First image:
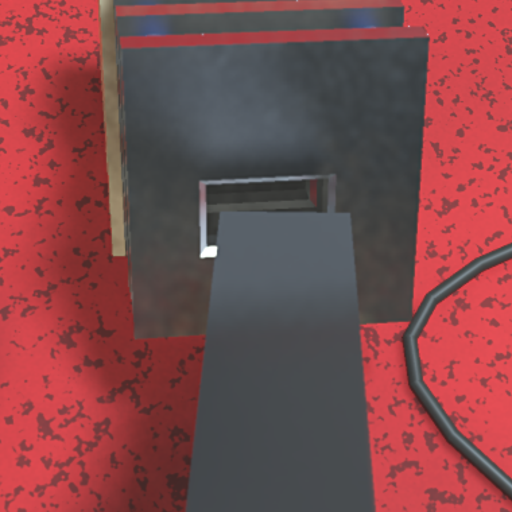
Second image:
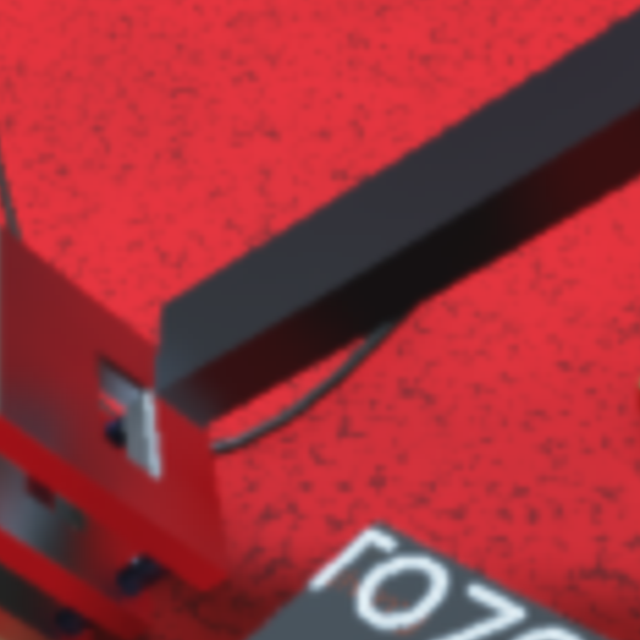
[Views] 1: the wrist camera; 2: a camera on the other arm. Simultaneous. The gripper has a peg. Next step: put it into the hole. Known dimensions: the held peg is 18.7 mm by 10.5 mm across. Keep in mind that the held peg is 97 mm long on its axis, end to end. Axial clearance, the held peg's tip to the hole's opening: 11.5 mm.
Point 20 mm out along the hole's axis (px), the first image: (287, 275)

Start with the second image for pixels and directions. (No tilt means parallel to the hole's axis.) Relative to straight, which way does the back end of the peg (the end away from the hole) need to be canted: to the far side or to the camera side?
Far side
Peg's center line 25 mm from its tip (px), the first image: (283, 330)
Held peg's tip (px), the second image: (180, 366)
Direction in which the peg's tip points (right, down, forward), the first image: [0.02, -0.46, 0.89]

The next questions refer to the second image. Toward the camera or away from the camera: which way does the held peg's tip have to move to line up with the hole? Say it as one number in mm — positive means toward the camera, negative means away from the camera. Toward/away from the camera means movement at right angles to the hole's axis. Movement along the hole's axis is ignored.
0.3

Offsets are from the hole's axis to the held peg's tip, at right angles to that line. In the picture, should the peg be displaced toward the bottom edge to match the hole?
Yes

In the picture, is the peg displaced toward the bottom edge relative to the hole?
No
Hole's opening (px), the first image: (268, 215)
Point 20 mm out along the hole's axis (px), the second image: (225, 341)
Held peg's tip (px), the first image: (284, 244)
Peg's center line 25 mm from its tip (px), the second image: (308, 290)
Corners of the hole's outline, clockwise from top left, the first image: (206, 186), (329, 180), (327, 243), (207, 250)
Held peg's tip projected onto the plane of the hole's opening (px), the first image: (273, 212)

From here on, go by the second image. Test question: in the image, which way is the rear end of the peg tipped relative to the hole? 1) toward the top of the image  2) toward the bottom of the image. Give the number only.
2

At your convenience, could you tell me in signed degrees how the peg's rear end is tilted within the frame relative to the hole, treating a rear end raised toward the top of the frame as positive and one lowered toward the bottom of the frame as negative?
-5°
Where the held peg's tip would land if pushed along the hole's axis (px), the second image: (124, 407)
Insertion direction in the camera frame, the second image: [-0.75, 0.60, 0.27]
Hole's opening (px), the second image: (127, 413)

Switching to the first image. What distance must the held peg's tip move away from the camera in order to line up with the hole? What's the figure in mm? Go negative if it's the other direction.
0.3
